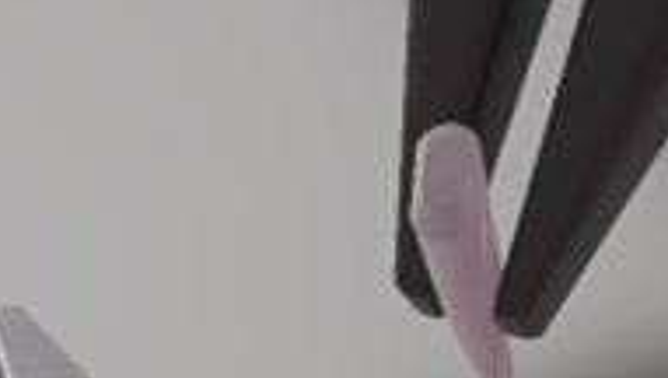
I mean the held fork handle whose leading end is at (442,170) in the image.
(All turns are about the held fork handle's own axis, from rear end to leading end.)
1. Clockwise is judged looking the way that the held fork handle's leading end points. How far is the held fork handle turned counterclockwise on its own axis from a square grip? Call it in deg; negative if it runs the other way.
-12

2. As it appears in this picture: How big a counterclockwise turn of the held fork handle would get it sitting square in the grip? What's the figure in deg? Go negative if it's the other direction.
-12
